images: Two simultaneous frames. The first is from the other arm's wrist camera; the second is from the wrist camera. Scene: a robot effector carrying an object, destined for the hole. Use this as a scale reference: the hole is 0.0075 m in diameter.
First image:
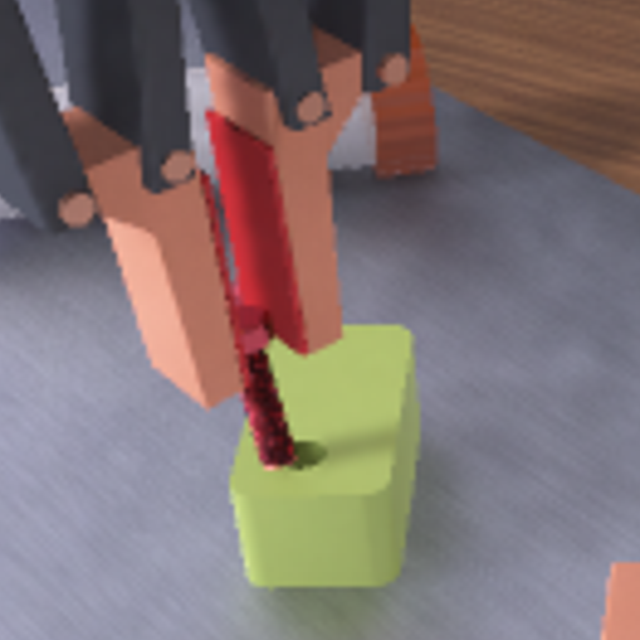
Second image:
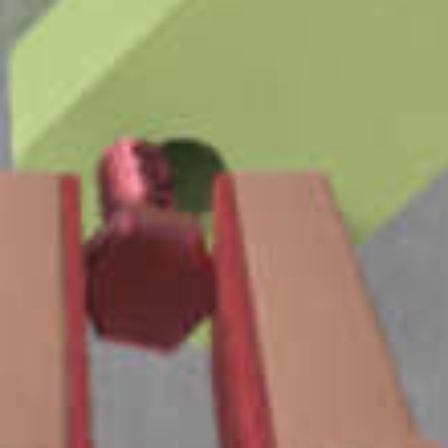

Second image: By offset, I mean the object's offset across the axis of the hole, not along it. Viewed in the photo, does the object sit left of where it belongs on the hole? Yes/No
Yes
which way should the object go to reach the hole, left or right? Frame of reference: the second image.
right
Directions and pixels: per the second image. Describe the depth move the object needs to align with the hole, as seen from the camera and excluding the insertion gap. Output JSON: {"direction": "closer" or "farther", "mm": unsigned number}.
{"direction": "farther", "mm": 2}
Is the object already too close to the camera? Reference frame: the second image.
Yes
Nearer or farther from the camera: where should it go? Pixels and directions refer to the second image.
farther
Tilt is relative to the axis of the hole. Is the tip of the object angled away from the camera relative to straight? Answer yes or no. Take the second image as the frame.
yes
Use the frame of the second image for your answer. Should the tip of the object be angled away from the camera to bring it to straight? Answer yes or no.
no
